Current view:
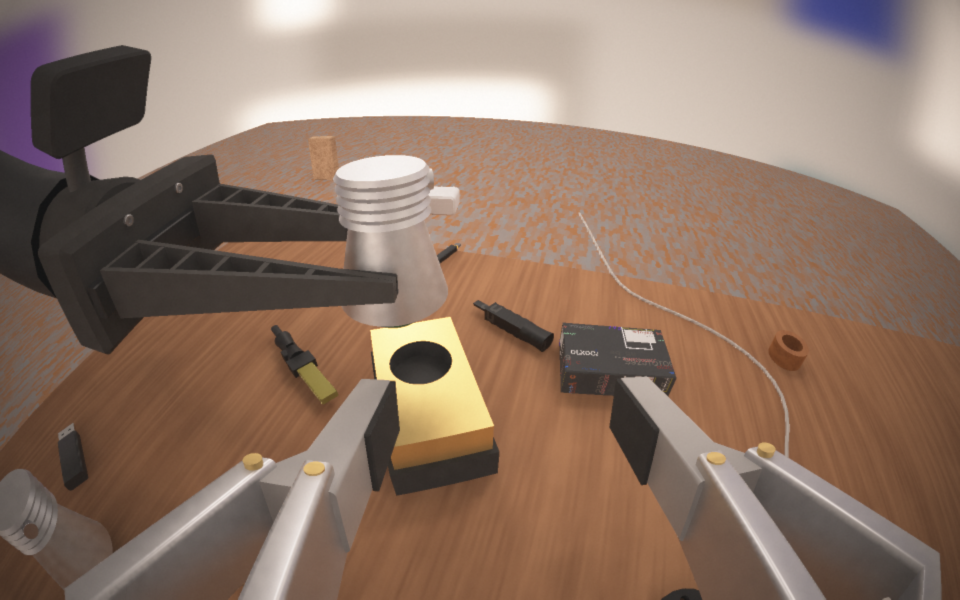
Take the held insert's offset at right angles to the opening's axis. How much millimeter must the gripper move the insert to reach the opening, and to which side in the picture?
7 mm to the right
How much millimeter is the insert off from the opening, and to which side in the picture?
7 mm to the left
